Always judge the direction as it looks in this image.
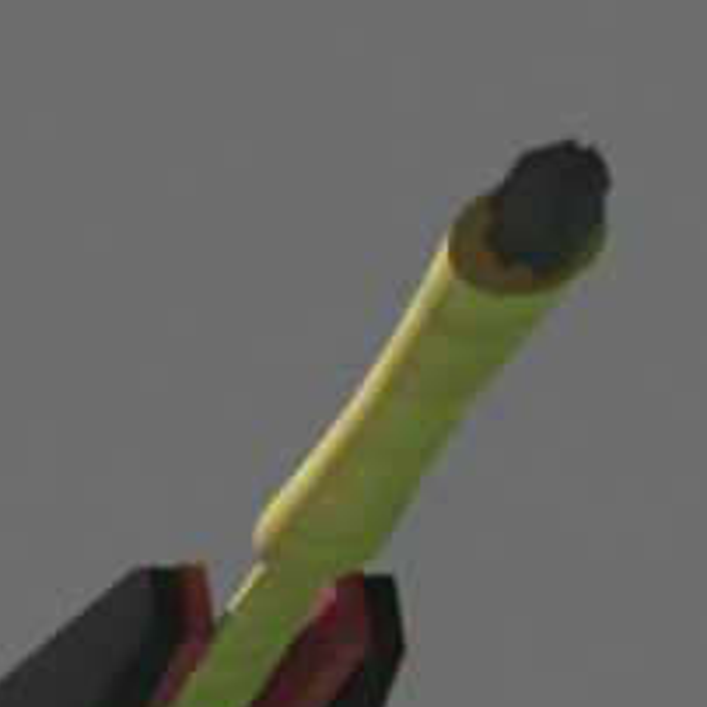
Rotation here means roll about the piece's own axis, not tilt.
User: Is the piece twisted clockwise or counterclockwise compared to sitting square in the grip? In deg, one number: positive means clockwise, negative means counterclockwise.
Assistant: -27
